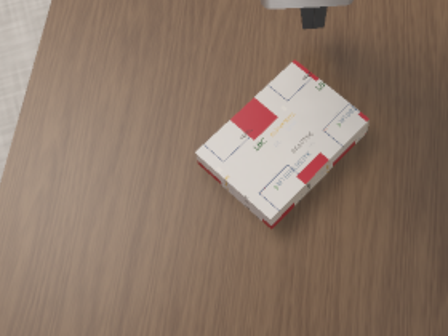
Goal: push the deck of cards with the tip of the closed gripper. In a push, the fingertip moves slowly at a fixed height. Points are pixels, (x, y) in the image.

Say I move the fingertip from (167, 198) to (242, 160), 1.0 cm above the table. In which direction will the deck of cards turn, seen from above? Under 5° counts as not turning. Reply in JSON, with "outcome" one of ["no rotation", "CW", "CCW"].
{"outcome": "no rotation"}
